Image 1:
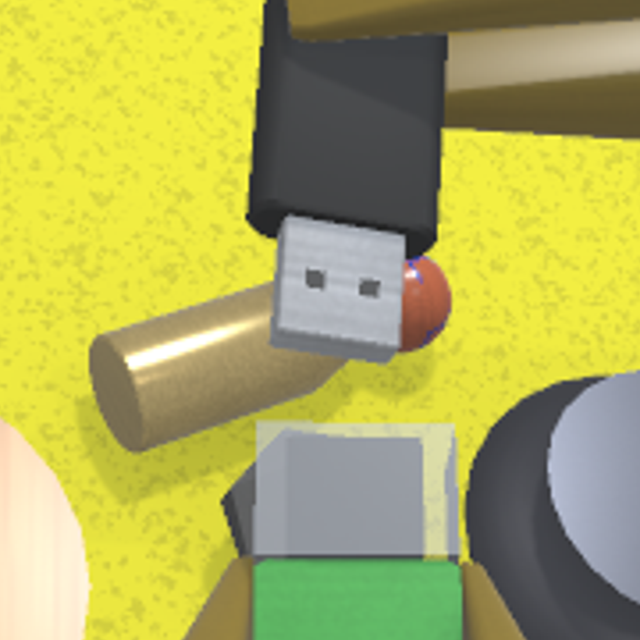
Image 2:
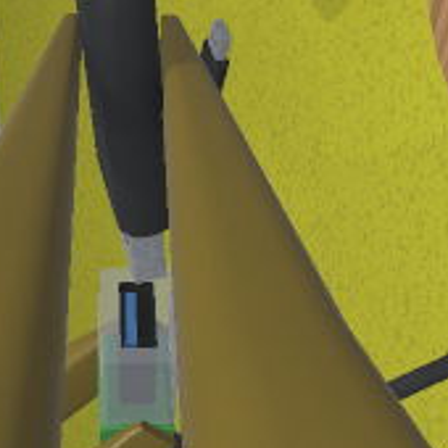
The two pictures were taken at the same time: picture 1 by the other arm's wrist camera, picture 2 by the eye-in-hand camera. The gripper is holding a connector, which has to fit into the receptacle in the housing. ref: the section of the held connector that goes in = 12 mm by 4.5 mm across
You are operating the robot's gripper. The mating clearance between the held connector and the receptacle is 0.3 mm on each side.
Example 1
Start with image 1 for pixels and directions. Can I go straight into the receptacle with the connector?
No. Swing the connector's tail end 4 deg left and 6 deg away from the camera, pivoting on its tip. Turn it 11 deg clockwise, as seen from its tail end. Shift the connector 1.8 mm right. Then push it straight in.

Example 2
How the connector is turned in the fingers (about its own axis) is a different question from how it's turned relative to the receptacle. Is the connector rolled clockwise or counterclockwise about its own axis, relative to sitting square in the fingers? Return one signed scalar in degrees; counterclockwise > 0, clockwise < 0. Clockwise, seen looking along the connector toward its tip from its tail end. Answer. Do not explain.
13

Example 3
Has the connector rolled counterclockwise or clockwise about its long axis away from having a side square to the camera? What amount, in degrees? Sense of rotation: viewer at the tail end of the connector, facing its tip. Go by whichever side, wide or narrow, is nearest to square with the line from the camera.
Counterclockwise, 11 deg
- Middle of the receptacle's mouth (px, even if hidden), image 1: x=353, y=448
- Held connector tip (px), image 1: x=333, y=348
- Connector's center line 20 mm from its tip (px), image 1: x=346, y=161
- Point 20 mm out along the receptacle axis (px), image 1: x=351, y=264
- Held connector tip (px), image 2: x=141, y=249
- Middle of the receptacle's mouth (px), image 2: x=137, y=313
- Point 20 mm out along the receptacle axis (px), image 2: x=141, y=208
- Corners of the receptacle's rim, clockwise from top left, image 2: x=118, y=281, x=153, y=281, x=157, y=347, x=120, y=347
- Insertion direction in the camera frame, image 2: [-0.03, 0.80, 0.59]
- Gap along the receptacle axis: 10.9 mm
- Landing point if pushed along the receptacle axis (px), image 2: x=139, y=304
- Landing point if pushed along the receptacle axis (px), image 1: x=334, y=450
